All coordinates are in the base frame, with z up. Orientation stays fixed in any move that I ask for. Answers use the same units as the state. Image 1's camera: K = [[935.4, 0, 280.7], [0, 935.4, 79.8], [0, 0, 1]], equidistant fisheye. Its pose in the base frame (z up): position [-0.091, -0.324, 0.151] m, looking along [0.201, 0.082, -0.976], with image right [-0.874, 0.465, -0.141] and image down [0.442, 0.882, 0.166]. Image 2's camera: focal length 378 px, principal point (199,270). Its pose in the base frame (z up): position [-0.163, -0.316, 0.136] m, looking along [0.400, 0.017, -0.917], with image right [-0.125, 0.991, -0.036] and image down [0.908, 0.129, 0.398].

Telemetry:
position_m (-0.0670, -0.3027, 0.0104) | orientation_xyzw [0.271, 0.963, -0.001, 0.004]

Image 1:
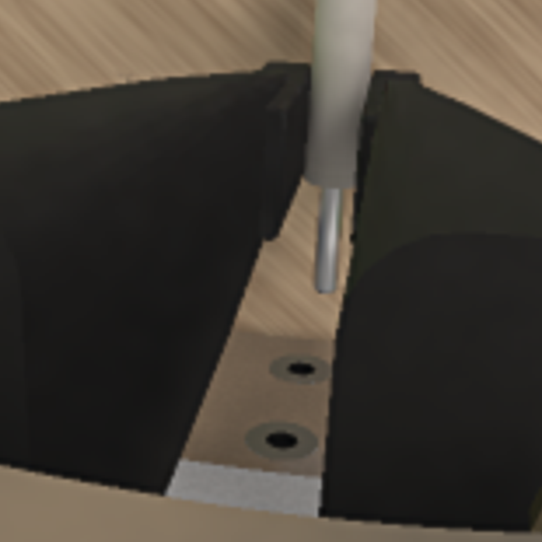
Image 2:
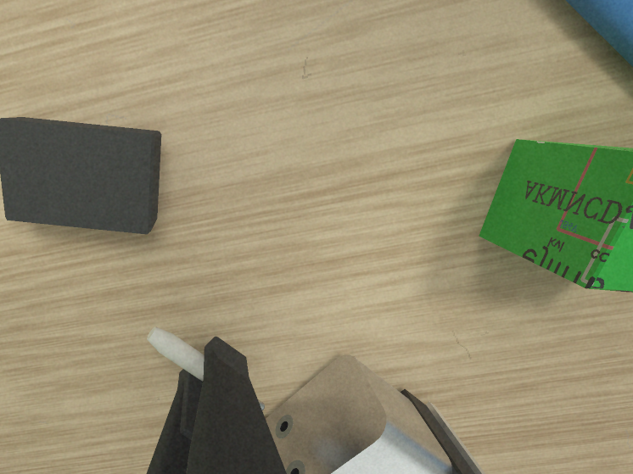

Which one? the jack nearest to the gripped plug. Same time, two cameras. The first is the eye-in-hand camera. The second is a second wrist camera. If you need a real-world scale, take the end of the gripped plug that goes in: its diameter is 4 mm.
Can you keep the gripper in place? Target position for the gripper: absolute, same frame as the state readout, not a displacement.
(-0.0670, -0.3027, 0.0104)
